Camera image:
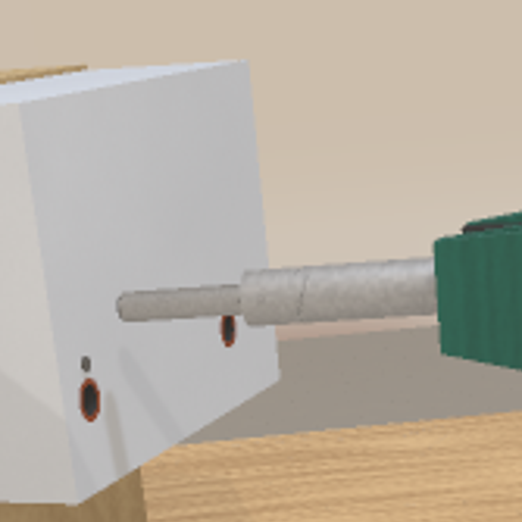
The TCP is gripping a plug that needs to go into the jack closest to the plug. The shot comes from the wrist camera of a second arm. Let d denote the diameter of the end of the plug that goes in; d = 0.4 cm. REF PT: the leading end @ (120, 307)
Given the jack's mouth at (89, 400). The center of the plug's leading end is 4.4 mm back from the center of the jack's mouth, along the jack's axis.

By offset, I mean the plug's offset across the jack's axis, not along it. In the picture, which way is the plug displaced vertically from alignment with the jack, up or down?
Up

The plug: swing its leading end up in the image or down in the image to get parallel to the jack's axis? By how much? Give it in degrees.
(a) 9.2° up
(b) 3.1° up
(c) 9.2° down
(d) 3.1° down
b

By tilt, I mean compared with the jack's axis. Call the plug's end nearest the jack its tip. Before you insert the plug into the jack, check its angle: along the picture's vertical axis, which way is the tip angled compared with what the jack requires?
Down

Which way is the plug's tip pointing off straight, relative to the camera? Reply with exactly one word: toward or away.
toward

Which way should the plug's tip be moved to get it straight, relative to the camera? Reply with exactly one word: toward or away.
away

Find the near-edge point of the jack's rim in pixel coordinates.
(82, 400)

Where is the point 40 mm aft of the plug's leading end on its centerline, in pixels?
(410, 287)

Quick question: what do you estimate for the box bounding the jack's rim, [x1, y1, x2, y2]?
[82, 384, 97, 415]

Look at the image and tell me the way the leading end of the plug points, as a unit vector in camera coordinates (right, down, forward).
[-0.97, 0.01, 0.24]

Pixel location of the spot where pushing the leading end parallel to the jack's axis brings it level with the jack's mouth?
(92, 308)

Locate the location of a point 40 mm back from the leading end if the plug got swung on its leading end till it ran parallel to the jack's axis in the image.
(401, 303)

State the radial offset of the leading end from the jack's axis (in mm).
12.3 mm
